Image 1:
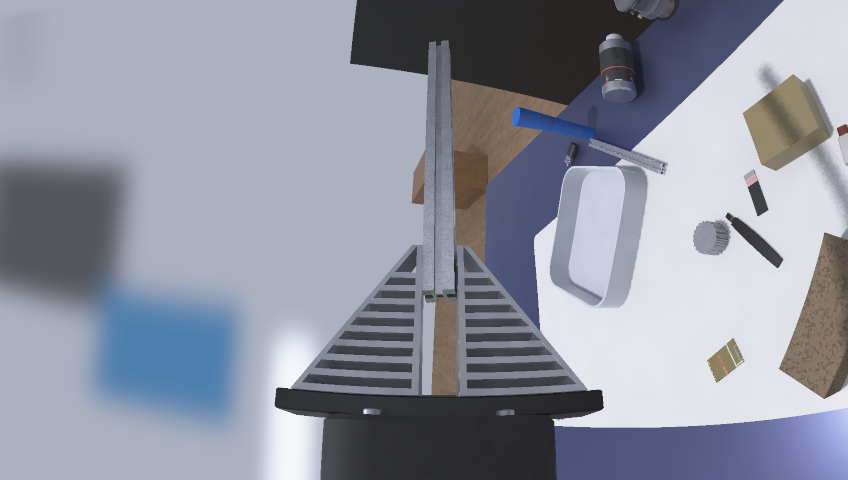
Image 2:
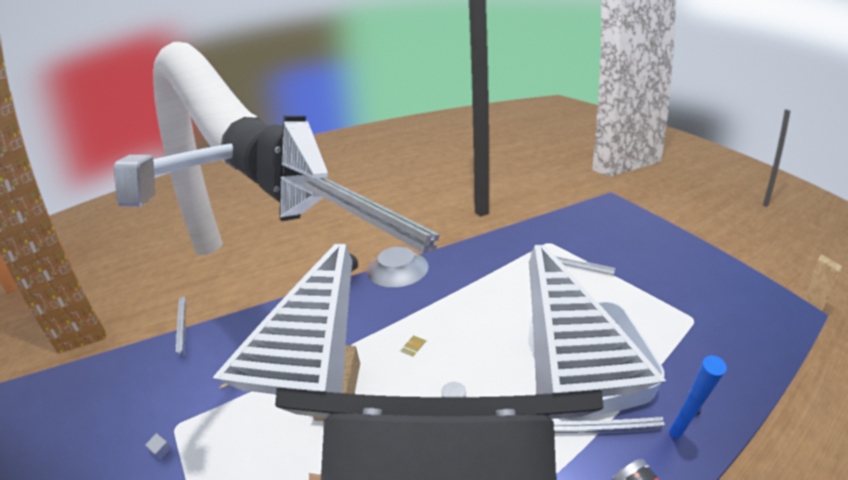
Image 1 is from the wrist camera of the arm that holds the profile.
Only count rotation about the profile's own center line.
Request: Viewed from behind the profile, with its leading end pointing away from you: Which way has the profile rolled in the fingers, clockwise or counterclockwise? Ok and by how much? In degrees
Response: 7 degrees counterclockwise
